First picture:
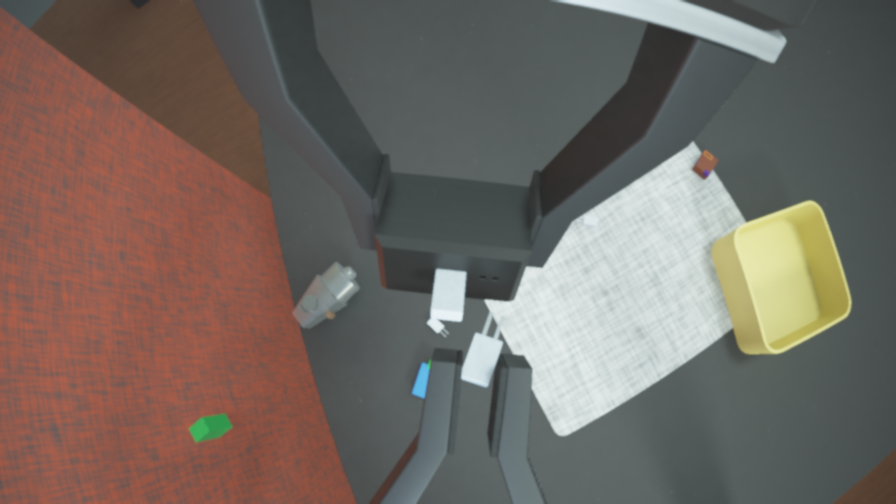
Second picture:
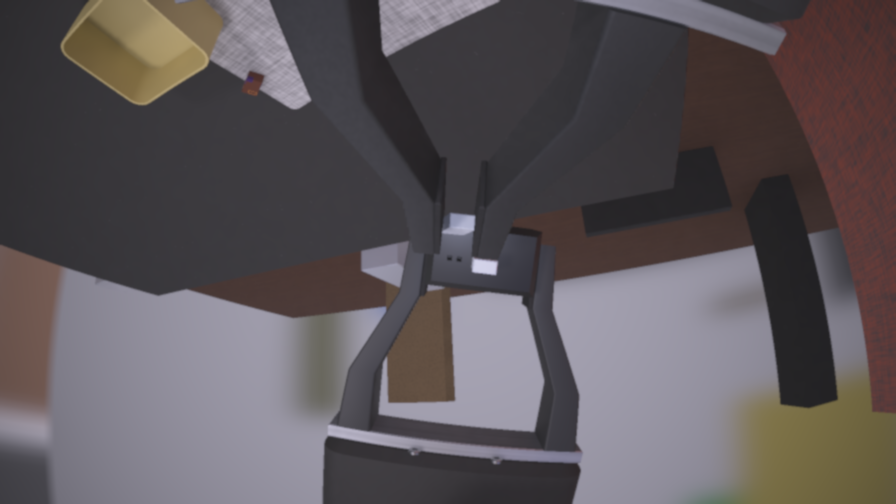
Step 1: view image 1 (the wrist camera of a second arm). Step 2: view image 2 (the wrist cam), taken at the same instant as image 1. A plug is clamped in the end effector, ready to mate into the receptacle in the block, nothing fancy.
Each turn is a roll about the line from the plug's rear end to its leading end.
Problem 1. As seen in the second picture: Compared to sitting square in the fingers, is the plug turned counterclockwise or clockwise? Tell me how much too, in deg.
Counterclockwise, 2°
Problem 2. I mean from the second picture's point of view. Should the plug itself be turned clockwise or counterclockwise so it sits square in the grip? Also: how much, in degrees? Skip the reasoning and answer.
Clockwise, 2°
